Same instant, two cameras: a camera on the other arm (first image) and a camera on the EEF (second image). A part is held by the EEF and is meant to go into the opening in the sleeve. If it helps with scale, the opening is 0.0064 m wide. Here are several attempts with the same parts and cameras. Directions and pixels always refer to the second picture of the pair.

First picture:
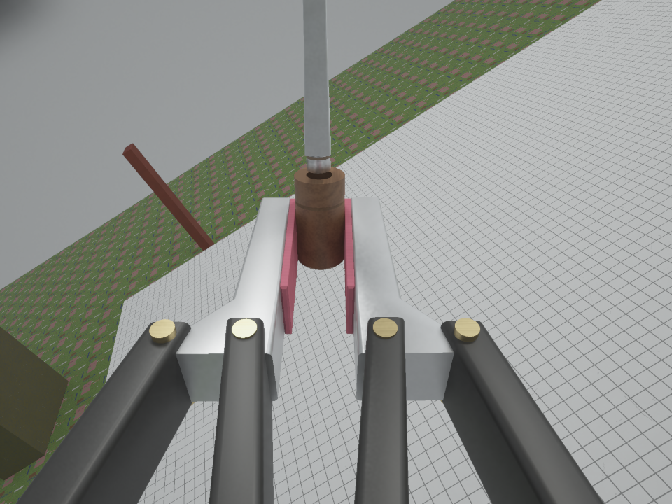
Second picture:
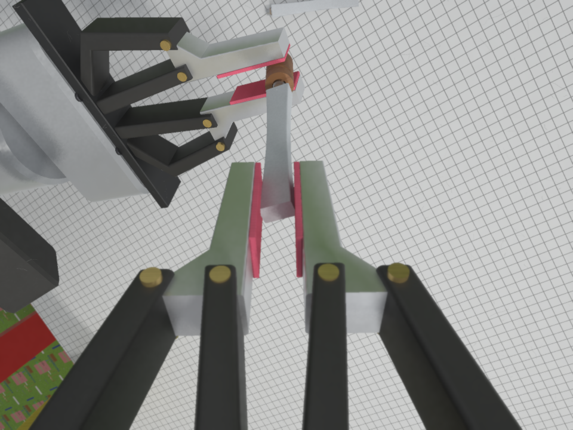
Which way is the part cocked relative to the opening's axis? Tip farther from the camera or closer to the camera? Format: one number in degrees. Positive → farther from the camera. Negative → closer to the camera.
0

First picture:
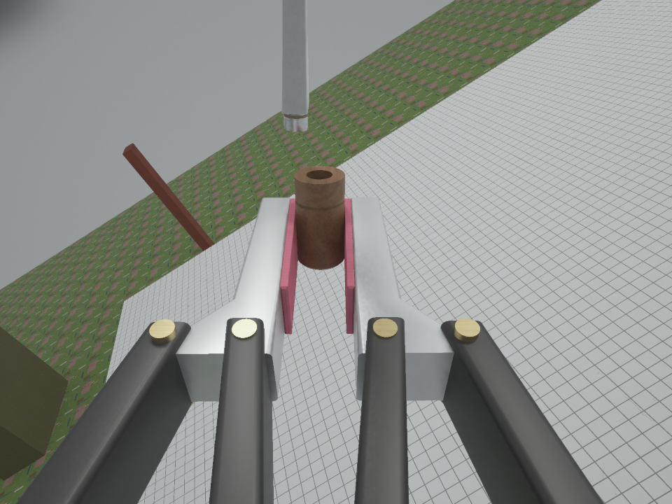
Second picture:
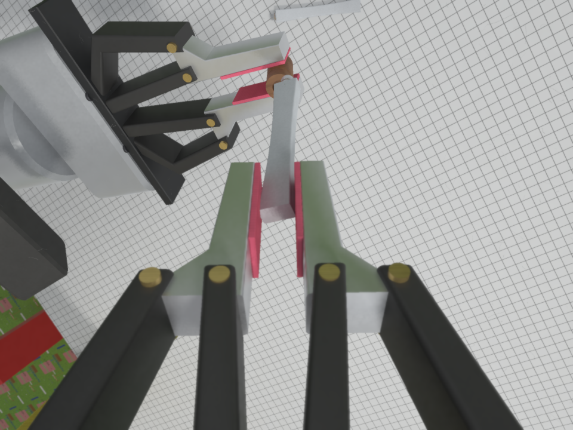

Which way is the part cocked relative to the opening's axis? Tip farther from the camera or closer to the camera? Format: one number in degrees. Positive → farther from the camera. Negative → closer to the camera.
-3
